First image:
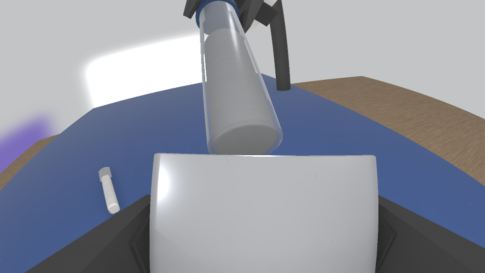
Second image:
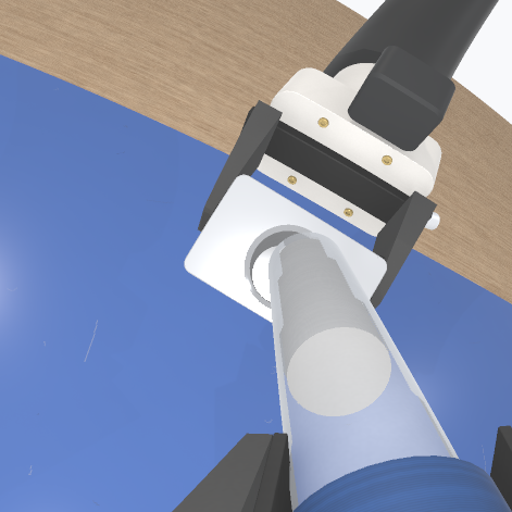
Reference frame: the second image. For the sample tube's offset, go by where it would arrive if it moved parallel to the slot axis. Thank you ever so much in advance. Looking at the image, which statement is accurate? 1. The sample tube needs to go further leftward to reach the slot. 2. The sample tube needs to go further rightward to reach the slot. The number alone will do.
1
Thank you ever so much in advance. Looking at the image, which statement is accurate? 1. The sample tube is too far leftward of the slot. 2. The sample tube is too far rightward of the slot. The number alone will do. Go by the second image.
2
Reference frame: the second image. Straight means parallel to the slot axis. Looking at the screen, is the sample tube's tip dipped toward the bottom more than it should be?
No
